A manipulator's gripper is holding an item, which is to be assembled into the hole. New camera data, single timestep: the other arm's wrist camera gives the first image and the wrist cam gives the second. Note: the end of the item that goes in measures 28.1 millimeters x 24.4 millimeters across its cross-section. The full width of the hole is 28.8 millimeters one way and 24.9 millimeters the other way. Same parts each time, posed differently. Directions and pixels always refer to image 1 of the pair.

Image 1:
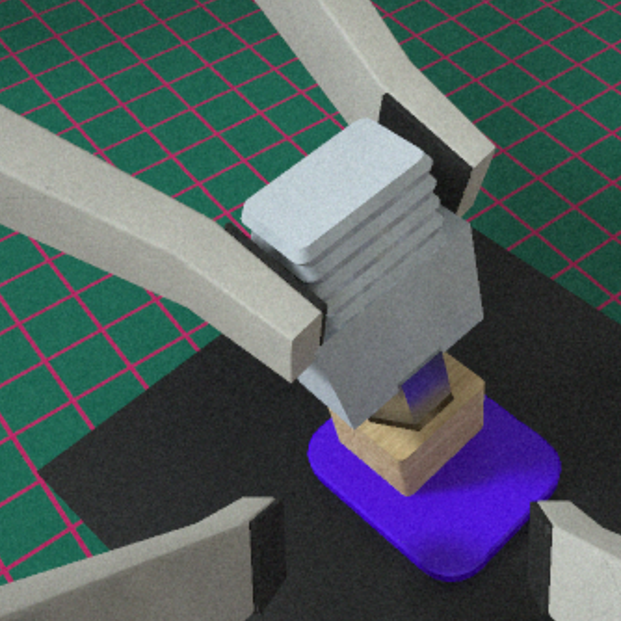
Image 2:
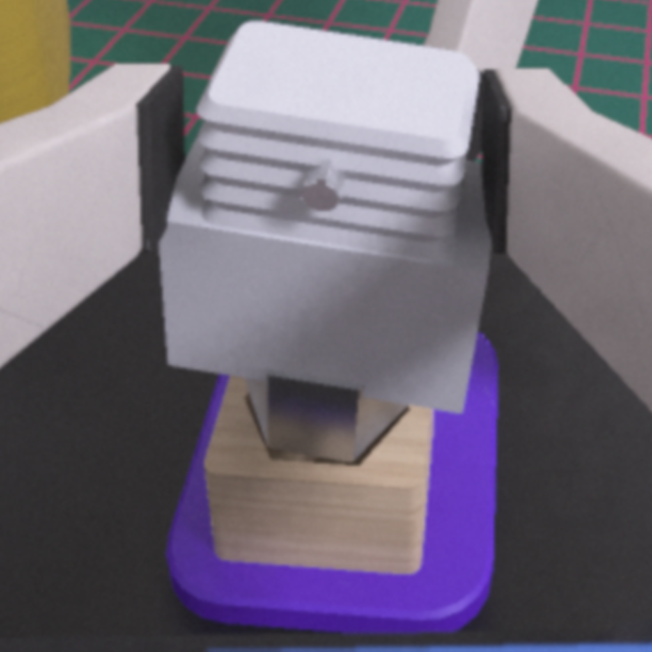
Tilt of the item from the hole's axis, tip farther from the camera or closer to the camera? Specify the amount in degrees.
closer, 1°

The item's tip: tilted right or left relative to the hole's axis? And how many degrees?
right, 6°

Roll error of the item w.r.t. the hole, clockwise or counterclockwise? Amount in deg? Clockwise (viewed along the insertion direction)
clockwise, 3°

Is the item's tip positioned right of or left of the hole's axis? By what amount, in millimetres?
0 mm

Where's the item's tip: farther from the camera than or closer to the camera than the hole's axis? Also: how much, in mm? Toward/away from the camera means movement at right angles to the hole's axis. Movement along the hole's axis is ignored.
0 mm
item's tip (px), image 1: x=405, y=386

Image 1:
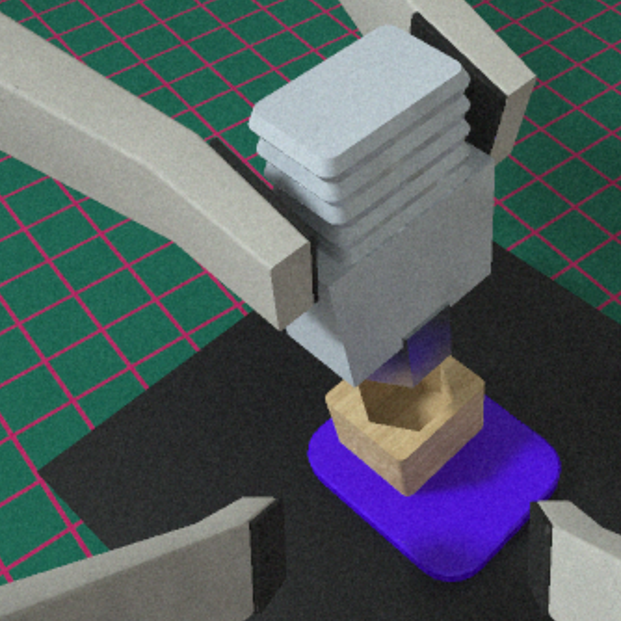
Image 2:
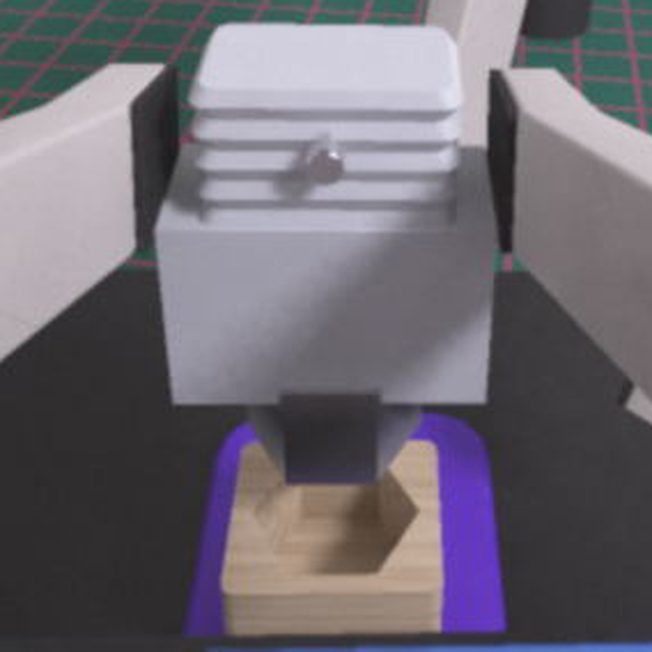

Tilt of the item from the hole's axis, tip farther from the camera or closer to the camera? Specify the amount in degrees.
0°

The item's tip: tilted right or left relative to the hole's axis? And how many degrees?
0°

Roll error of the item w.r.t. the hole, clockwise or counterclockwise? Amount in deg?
0°

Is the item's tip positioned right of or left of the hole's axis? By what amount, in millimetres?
0 mm

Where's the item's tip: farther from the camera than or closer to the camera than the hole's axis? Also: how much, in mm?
0 mm
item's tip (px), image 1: x=398, y=347

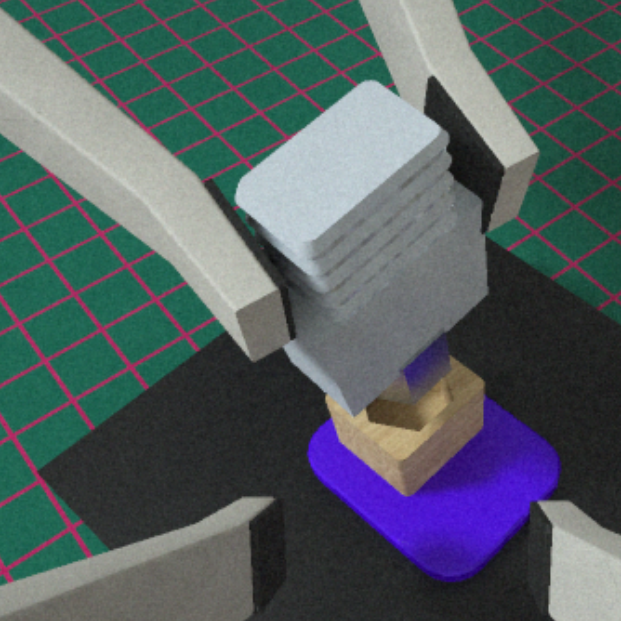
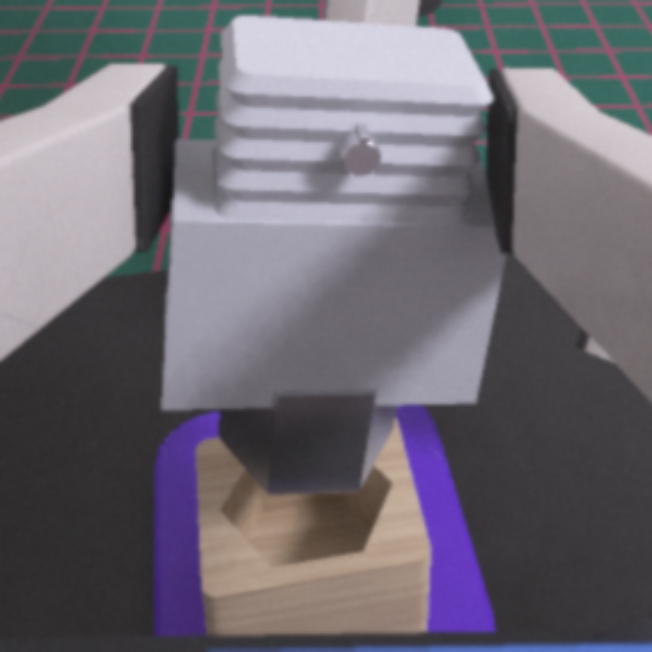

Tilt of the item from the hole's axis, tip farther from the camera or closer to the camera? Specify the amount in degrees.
farther, 6°

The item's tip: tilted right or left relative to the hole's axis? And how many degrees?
right, 4°

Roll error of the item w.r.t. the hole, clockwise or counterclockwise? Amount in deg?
clockwise, 2°

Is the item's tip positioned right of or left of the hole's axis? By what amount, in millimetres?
0 mm

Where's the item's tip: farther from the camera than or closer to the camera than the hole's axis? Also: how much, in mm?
0 mm
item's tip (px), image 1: x=401, y=362

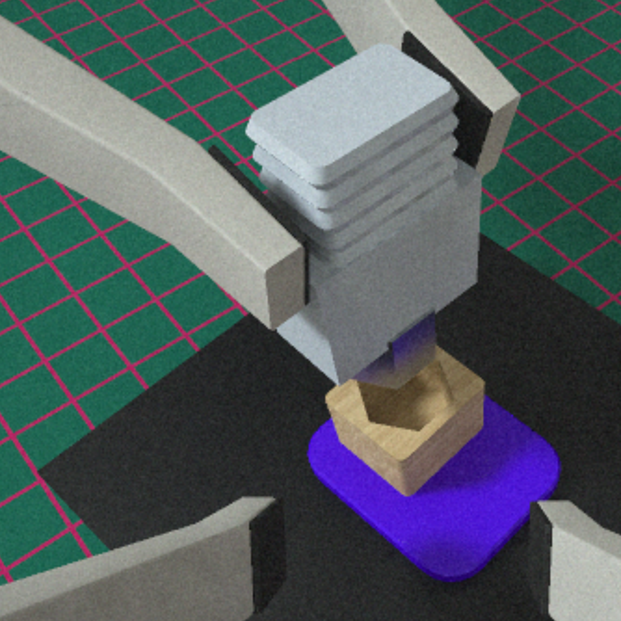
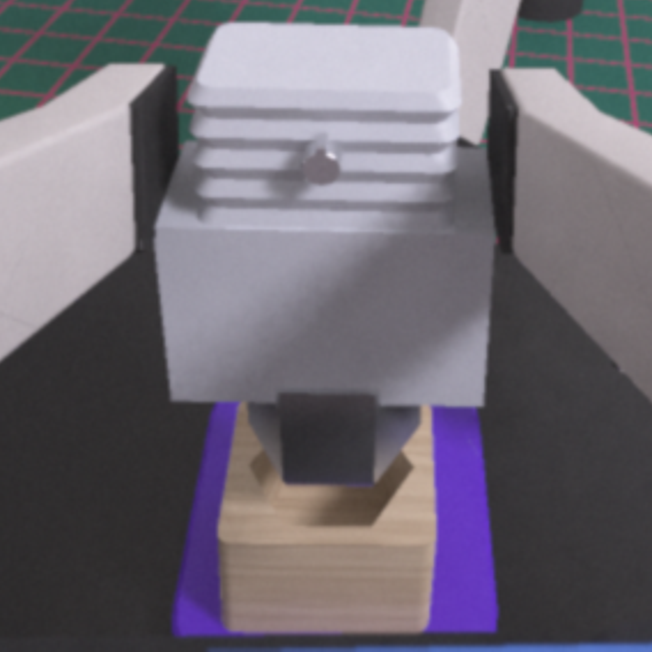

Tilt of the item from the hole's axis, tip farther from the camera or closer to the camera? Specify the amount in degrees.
0°

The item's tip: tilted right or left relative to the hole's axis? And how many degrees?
left, 2°

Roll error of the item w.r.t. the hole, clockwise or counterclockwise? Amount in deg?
clockwise, 2°

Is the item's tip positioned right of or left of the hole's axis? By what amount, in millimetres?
left, 4 mm

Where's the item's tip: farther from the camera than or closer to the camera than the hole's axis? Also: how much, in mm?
farther, 4 mm
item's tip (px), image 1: x=385, y=350
